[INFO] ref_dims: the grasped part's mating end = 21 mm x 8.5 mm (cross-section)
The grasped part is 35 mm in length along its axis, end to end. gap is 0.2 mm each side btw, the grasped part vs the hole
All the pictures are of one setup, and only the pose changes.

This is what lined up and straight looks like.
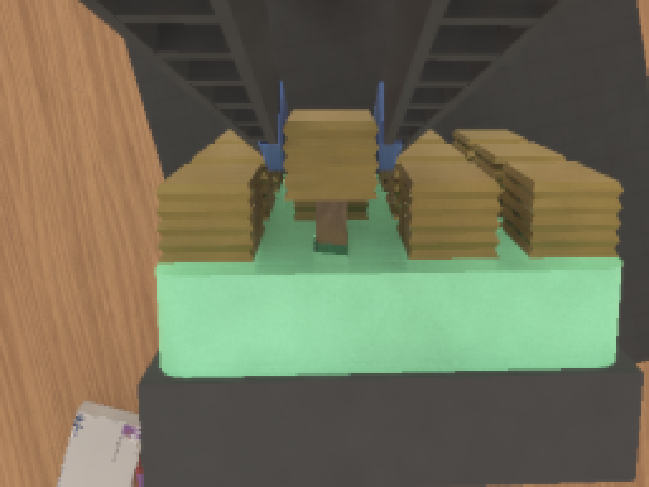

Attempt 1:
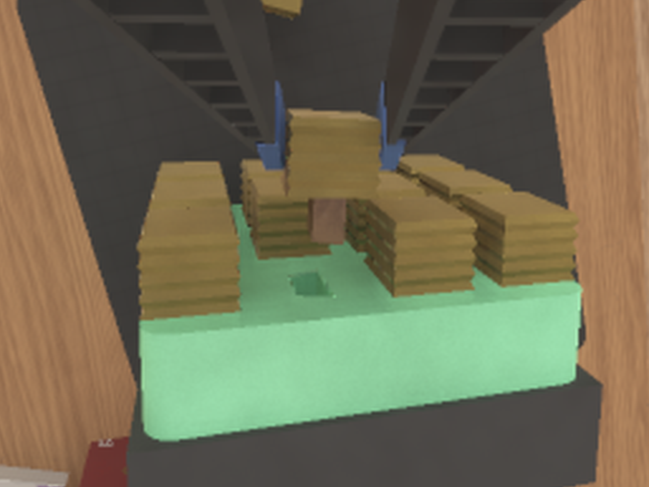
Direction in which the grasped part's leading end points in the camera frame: [-0.06, 0.99, 0.11]

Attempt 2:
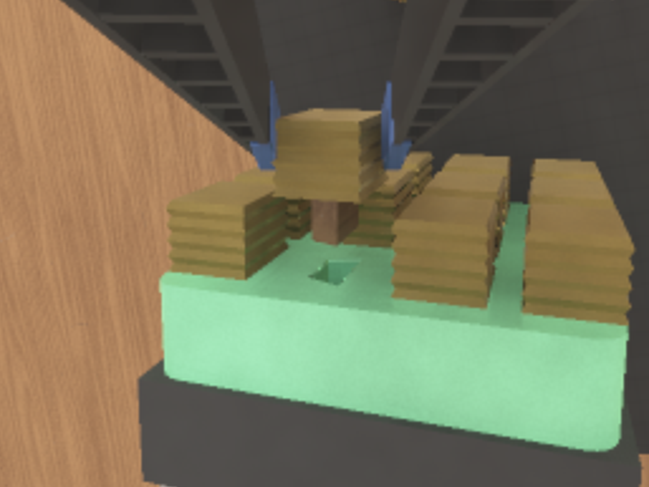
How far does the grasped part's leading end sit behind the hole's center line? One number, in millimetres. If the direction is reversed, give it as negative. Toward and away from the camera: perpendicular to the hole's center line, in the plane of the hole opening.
-0.1
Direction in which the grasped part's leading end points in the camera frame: [-0.01, 0.99, 0.16]

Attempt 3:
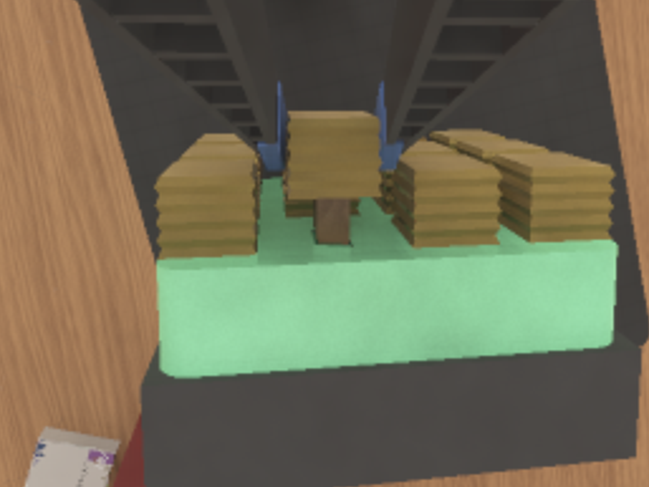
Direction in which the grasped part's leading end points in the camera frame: [0.00, 0.99, 0.12]
